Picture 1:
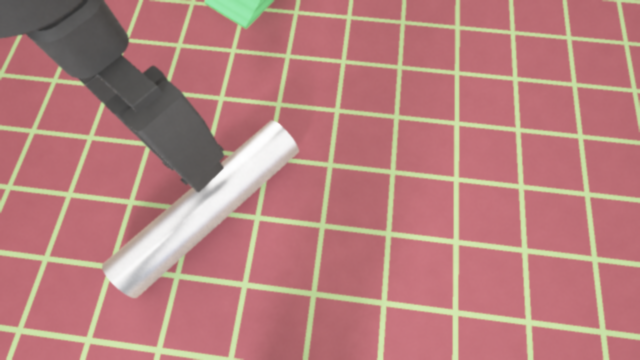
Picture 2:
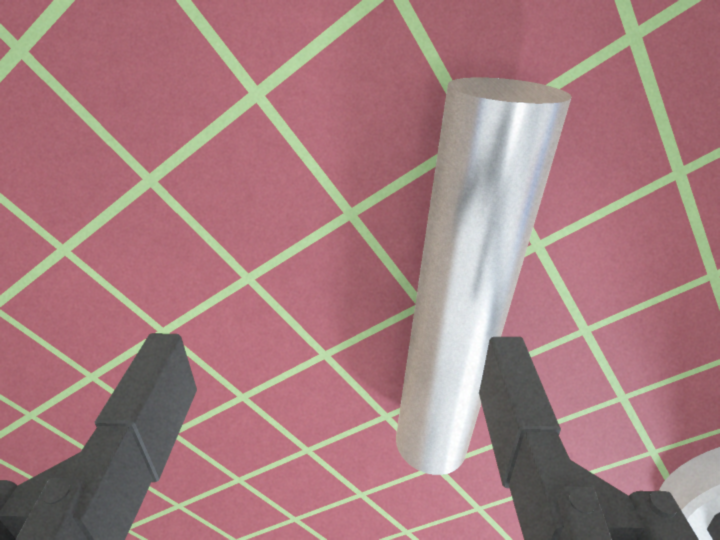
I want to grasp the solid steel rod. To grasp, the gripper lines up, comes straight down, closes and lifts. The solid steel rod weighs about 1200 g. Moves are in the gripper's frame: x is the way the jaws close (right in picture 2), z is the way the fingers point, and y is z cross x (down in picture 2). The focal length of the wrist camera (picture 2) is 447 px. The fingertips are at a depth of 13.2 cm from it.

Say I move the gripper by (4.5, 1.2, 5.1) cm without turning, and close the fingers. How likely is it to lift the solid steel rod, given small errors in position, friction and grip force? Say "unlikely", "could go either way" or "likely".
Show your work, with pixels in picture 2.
Open fingertips: (348, 295) and (564, 296)
Their height above the table: 0.8 cm
Way in: clear.
The fingers overlap it by 2.6 cm from their tips.
Width at the pads: 3.5 cm
Once gripped, the pads press on it head-on.
Weight: about 1200 g
Center of mass: (459, 310), 0.1 cm horizontally from the middle of where it's gripped
The pads can hold that.
Answer: likely

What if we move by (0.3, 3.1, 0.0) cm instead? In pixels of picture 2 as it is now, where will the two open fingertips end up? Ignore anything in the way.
(217, 429) and (478, 432)

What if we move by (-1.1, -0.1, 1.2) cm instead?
(166, 335) and (439, 337)

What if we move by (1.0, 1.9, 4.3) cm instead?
(262, 321) and (480, 323)
